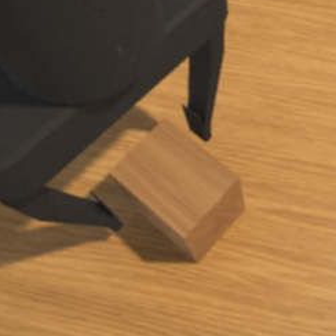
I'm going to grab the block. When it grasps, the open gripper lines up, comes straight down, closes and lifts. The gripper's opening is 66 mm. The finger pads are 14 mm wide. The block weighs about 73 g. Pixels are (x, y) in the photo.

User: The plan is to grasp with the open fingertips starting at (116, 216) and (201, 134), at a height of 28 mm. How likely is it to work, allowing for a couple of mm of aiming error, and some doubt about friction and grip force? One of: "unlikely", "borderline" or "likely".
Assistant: likely
